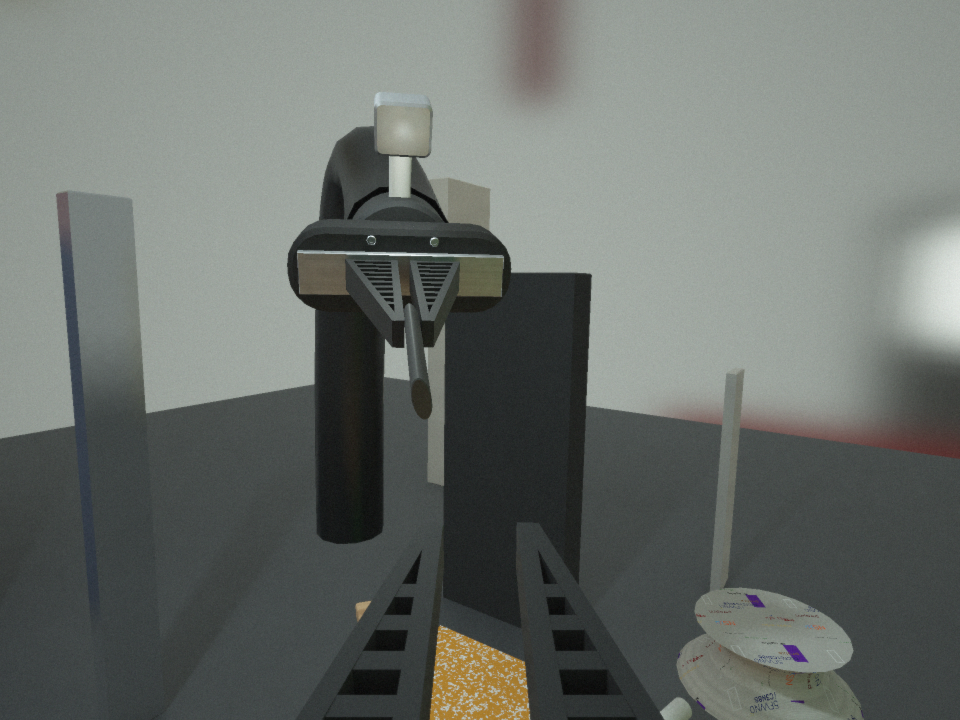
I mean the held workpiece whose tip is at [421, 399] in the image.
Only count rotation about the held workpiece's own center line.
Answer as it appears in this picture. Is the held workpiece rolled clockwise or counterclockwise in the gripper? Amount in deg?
Counterclockwise, 11 deg

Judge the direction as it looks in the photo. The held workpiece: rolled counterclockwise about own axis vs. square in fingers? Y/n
Yes

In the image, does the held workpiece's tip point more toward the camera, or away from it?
Toward
